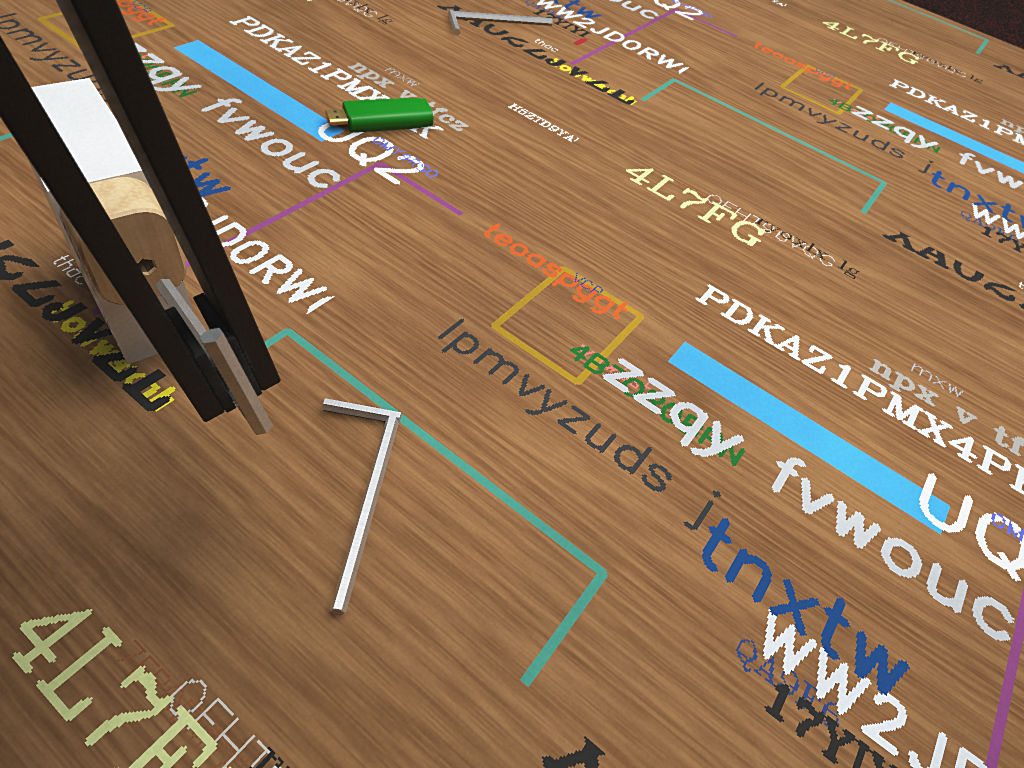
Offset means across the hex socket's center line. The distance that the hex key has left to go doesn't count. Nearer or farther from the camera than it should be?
nearer
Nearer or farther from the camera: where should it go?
farther
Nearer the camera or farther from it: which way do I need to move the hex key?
Farther from it.
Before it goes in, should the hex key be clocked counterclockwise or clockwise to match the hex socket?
clockwise
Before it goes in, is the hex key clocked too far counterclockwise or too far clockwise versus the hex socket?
counterclockwise
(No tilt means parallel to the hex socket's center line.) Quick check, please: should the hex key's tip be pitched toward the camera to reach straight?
Yes
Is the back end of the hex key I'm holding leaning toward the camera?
Yes.
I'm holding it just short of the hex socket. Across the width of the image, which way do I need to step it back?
To the left.
